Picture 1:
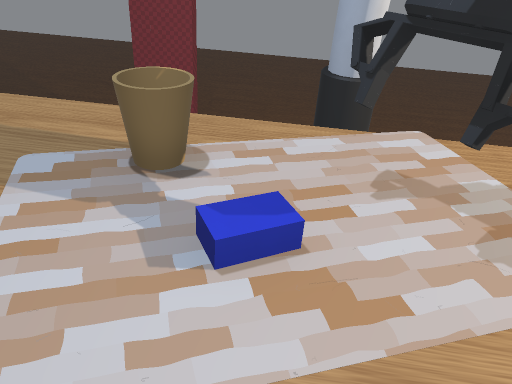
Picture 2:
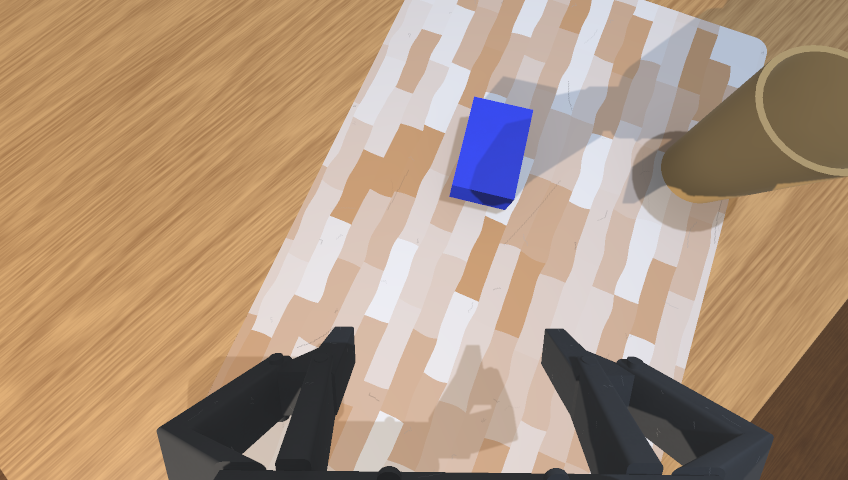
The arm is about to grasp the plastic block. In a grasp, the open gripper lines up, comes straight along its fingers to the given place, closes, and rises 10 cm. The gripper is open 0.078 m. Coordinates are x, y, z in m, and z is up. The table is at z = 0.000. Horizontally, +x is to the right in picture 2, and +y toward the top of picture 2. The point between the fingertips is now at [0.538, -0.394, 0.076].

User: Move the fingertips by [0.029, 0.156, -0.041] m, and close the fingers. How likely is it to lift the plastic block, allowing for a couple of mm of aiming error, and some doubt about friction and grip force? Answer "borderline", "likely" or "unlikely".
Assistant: unlikely

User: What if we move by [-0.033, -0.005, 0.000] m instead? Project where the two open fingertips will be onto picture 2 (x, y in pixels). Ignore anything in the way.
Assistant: [274, 358] and [463, 360]

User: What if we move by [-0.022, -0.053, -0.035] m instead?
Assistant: [321, 445] and [479, 447]

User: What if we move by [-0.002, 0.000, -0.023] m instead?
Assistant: [361, 338] and [522, 339]

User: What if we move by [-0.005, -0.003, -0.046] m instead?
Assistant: [362, 339] and [503, 340]

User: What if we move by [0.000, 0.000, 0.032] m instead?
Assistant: [333, 359] and [579, 361]

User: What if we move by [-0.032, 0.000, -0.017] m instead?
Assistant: [293, 339] and [460, 341]

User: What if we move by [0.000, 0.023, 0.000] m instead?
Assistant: [356, 290] and [539, 291]
